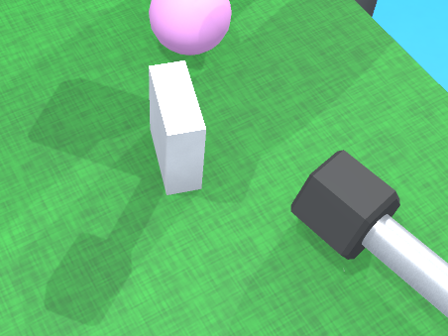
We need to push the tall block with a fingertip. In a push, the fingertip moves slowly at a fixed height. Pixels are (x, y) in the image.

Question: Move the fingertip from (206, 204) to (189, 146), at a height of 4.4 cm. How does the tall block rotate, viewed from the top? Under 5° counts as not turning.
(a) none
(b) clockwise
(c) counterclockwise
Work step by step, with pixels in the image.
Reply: In the image, it goes mostly up.
The center of mass is at (175, 128). Projected to the push's height, it's at (176, 118).
The push's line passes through the center of mass.
Pushing up, through the center of mass, slides it with almost no turn.
Answer: a
